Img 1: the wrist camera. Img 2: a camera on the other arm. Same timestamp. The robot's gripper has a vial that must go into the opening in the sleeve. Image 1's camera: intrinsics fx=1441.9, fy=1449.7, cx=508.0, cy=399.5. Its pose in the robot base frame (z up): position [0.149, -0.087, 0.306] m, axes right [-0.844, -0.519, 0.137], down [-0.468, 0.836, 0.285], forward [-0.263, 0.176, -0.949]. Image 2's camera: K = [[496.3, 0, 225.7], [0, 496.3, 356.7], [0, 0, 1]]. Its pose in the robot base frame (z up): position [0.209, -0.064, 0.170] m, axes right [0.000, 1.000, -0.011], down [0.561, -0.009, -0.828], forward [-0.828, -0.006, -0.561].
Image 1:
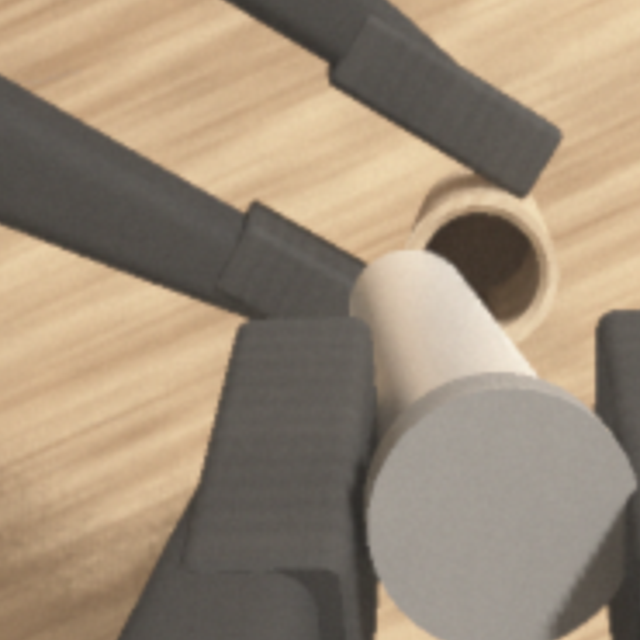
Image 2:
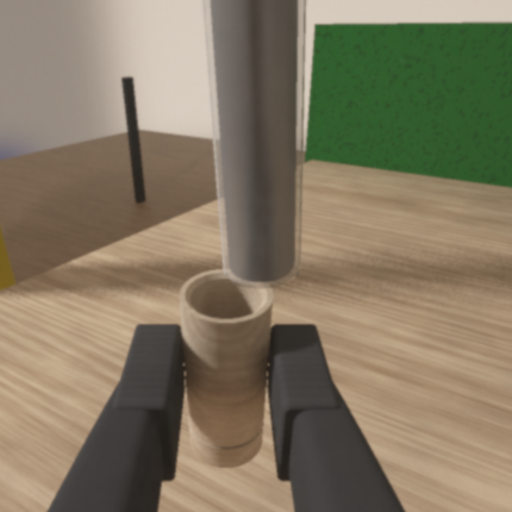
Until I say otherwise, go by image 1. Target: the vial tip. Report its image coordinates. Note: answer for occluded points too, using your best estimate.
[409, 309]
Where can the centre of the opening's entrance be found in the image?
[479, 274]
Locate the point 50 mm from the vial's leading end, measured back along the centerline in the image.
[448, 395]
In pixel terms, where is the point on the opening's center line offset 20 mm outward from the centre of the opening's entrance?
[479, 299]
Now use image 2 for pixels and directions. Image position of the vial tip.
[262, 272]
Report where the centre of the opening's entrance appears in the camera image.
[226, 294]
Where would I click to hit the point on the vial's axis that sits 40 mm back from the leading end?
[255, 35]
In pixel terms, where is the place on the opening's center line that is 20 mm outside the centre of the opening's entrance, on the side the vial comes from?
[226, 209]
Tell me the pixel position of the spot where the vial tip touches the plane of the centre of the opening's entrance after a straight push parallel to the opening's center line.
[259, 310]
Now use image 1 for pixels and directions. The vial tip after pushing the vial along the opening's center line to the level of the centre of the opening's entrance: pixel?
[412, 297]
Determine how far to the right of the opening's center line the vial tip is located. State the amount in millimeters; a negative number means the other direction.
-8.9
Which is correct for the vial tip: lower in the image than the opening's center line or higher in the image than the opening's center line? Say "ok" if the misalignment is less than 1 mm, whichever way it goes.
lower
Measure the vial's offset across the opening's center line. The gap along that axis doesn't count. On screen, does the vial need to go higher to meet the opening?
Yes
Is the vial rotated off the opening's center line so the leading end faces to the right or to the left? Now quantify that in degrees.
left, 7°
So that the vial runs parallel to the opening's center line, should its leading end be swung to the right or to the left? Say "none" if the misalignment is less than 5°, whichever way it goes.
right
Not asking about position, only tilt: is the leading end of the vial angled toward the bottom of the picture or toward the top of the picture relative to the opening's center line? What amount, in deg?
down, 1°
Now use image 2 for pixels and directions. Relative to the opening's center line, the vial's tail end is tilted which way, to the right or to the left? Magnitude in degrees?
left, 4°
